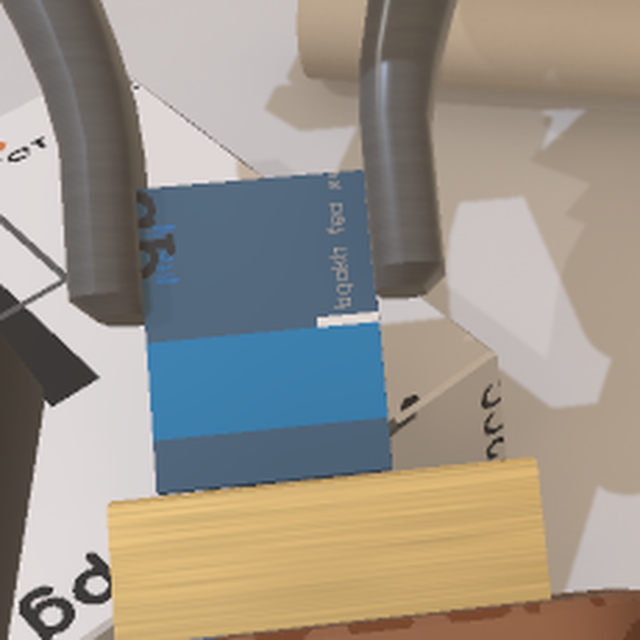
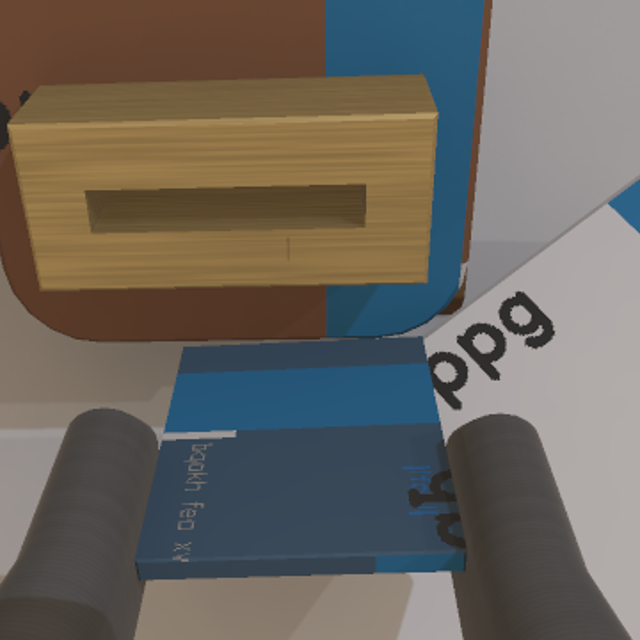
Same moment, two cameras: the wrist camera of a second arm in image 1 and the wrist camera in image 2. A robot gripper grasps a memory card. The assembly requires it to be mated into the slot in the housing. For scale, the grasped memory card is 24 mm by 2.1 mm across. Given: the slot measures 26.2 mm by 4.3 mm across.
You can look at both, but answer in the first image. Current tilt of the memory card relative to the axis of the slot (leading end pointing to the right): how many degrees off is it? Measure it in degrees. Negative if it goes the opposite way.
0

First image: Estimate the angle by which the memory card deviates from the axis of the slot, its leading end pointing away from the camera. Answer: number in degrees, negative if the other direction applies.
1

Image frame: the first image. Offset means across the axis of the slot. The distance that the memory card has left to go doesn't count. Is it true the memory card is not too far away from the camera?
No

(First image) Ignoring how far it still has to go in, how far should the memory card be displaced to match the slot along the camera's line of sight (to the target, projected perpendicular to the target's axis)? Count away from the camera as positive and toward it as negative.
-15.1 mm

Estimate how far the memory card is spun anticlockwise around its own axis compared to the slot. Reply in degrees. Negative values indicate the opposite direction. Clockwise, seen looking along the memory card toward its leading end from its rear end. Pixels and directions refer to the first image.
2

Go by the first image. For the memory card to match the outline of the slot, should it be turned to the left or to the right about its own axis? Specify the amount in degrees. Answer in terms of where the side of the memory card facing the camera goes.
2 degrees left

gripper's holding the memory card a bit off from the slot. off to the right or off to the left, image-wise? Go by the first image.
to the left

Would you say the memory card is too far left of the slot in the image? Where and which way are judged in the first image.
Yes

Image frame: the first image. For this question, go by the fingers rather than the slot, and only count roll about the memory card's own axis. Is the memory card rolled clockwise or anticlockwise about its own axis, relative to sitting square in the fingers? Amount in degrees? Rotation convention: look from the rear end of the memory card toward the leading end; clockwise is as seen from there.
4 degrees anticlockwise
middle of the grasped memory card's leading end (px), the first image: x=276, y=482
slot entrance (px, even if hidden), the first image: x=332, y=483
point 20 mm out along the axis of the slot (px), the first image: x=314, y=277
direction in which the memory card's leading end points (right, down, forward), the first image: [0.11, 0.98, -0.15]
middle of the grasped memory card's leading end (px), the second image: x=302, y=349
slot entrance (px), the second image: x=225, y=209
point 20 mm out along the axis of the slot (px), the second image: x=206, y=311
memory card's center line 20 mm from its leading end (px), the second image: x=300, y=468
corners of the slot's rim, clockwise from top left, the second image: x=84, y=190, x=366, y=183, x=365, y=227, x=91, y=233
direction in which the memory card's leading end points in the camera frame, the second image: [0.03, -0.56, 0.83]
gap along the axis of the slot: 1.6 mm
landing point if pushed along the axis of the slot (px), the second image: x=302, y=341
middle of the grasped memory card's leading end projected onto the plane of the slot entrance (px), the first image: x=277, y=498
